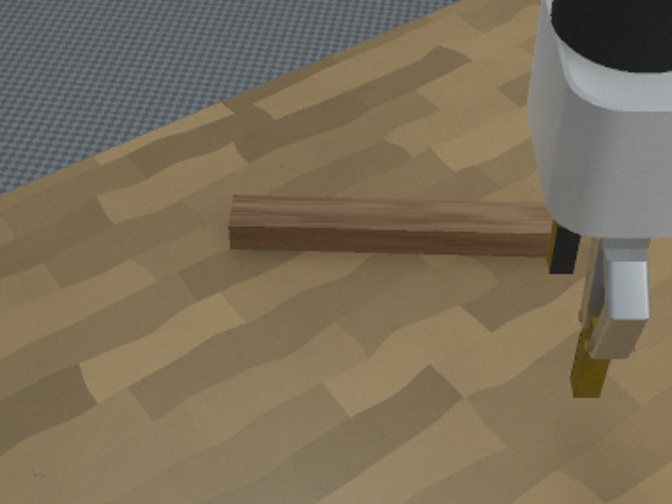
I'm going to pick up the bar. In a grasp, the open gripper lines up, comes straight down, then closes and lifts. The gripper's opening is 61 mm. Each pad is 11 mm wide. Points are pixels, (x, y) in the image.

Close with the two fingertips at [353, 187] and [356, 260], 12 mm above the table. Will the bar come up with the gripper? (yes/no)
yes
